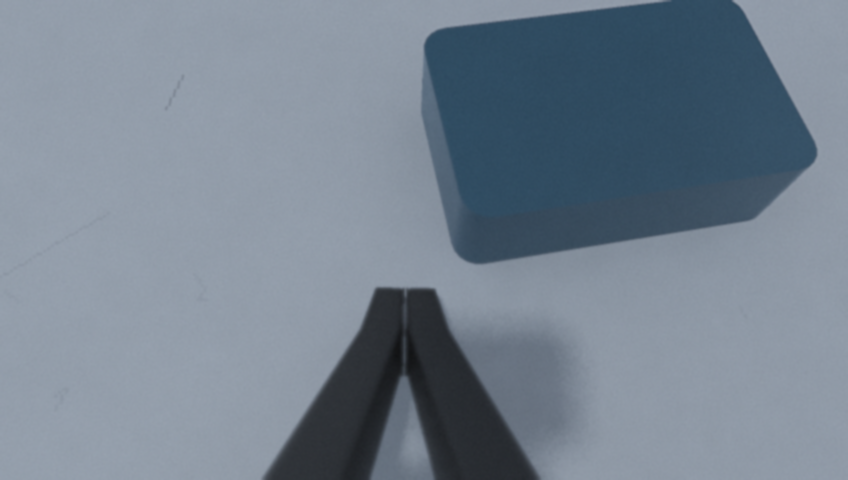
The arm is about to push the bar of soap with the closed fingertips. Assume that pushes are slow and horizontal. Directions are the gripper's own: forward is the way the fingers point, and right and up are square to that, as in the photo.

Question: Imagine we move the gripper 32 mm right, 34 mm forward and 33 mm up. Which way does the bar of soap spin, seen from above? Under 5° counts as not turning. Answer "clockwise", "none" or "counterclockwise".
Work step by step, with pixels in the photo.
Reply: The push goes from [405, 312] to [531, 139].
In the photo, it goes mostly up.
The center of mass is at [599, 126].
The push's line passes left of the center of mass.
Pushing up, left of the center of mass, turns it clockwise.
Answer: clockwise

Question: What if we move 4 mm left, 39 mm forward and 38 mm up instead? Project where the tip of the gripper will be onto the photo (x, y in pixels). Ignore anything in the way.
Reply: [393, 114]

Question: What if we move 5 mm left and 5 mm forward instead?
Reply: [382, 303]
